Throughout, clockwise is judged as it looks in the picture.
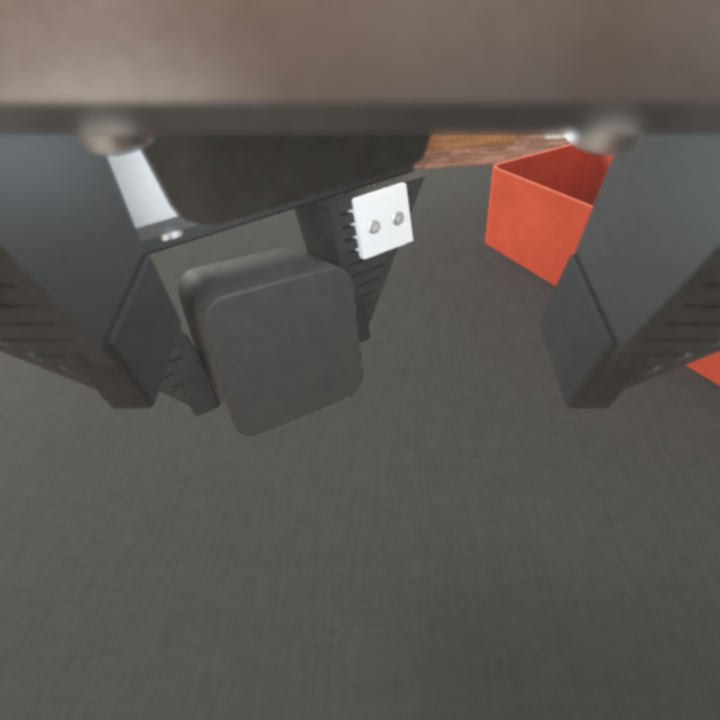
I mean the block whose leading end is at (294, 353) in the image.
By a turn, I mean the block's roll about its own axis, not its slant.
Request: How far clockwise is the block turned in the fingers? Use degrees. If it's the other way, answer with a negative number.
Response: 6
